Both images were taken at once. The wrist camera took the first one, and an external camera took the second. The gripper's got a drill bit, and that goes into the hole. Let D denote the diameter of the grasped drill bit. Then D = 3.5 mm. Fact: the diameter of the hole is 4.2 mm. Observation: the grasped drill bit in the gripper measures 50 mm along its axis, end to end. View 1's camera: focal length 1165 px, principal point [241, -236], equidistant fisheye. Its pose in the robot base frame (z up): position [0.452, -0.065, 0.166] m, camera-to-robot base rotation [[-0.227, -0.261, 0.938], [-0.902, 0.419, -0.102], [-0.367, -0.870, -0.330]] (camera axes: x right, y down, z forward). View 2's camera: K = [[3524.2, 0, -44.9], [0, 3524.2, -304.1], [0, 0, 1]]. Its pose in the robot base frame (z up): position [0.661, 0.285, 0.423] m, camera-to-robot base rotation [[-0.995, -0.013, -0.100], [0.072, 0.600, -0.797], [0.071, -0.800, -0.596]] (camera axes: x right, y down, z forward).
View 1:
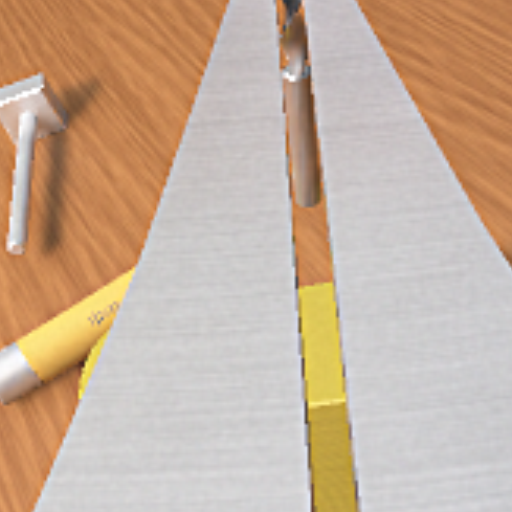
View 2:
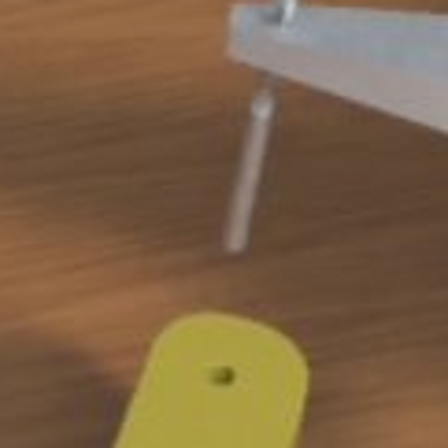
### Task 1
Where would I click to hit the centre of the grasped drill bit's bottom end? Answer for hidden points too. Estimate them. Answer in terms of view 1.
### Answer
[308, 200]

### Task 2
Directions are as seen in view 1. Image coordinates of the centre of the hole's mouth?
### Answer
[373, 327]

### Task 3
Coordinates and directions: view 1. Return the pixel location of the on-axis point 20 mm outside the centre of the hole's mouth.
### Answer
[328, 238]

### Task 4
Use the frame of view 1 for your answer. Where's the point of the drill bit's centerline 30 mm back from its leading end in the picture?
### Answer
[292, 18]

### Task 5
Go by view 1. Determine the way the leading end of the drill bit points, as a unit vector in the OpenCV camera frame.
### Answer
[0.10, 0.92, 0.39]

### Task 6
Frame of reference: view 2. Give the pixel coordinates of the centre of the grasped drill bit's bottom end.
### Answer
[231, 246]

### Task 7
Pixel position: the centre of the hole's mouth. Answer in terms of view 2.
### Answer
[220, 373]

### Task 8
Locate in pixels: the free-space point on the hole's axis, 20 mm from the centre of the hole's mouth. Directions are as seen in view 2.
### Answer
[236, 277]

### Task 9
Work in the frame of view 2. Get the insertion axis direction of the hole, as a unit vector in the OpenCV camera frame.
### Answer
[-0.07, 0.80, 0.60]

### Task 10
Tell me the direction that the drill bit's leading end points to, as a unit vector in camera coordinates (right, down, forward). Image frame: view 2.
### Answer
[-0.16, 0.92, 0.36]

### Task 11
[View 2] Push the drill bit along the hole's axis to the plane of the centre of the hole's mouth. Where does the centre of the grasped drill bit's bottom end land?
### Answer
[210, 374]

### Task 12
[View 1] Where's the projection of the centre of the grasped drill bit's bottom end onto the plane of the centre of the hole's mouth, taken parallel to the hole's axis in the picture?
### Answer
[370, 321]

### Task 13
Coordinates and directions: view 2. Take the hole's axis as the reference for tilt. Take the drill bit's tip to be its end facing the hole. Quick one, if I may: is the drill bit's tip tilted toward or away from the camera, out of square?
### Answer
Toward

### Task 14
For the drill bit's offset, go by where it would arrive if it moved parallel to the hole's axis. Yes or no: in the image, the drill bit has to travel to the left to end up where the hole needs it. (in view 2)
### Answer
No

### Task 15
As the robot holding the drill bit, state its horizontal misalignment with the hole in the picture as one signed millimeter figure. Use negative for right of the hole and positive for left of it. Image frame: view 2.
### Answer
+1 mm

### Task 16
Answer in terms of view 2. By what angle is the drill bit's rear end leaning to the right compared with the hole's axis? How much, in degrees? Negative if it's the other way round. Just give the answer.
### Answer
2

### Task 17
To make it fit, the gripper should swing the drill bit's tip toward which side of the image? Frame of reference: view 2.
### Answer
Right

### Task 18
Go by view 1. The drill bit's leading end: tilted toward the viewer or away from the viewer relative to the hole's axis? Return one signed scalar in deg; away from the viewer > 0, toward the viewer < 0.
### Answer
7

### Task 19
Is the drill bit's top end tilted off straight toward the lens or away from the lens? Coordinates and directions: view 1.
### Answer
Toward the lens, 7 degrees.
